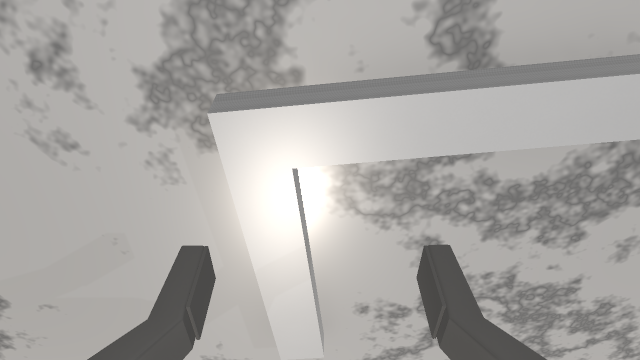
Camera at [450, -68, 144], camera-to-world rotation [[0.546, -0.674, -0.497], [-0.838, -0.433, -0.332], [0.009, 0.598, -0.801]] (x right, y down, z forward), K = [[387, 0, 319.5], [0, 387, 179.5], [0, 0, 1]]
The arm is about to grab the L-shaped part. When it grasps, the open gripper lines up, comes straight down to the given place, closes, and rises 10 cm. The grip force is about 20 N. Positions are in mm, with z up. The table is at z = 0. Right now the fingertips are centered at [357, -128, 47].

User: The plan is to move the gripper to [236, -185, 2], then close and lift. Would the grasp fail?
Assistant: Yes

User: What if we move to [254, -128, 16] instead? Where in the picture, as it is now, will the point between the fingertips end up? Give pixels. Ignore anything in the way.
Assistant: [218, 324]

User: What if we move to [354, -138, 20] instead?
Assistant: [331, 227]

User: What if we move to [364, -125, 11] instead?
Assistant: [319, 186]

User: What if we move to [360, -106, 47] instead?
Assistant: [267, 234]

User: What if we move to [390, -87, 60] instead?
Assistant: [255, 173]

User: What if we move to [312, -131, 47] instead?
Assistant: [265, 323]

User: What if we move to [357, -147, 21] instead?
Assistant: [353, 232]
